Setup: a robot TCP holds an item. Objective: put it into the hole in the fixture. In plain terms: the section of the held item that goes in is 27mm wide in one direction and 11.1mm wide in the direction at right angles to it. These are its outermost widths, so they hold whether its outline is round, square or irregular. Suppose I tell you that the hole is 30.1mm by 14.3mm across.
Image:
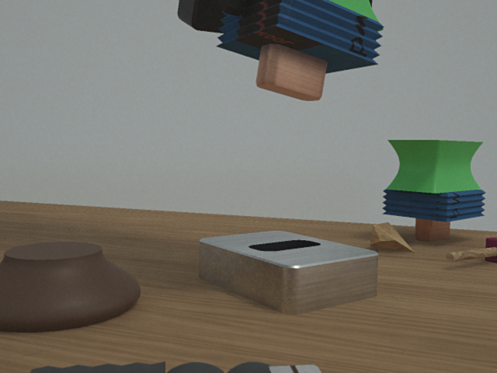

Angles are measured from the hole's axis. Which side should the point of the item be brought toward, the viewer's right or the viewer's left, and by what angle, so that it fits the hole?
The viewer's right, 8°
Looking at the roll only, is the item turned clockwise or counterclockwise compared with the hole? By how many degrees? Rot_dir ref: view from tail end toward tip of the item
4 deg clockwise
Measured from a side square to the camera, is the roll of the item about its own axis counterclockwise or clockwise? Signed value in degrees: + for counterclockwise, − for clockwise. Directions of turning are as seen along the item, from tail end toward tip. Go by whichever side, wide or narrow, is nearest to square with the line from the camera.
35
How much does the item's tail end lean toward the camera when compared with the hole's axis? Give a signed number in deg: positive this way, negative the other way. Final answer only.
-6
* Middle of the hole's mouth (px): [285, 245]
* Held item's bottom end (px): [288, 92]
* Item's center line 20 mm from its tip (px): [297, 40]
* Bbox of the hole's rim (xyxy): [248, 239, 320, 251]
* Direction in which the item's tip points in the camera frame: [-0.16, 0.99, -0.02]
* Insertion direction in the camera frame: [-0.02, 1.00, 0.07]
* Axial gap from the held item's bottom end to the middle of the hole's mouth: 58.2 mm
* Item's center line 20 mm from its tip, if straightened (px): [289, 39]
